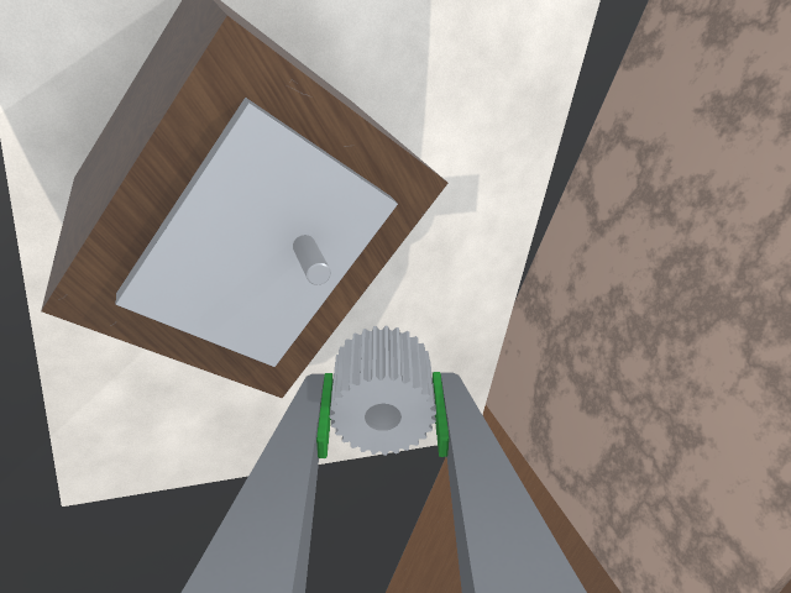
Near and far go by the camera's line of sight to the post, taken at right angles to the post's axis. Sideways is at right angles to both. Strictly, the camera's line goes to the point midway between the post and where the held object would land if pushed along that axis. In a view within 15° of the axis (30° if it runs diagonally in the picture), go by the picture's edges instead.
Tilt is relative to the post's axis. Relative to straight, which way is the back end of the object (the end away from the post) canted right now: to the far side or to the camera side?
Camera side

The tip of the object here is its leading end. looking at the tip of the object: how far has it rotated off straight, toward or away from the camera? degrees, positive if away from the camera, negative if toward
+7.3°

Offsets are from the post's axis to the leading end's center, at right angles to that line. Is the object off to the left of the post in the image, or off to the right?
It's off to the right.

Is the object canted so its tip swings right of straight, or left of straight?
Right

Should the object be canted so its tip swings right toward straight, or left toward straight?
Left
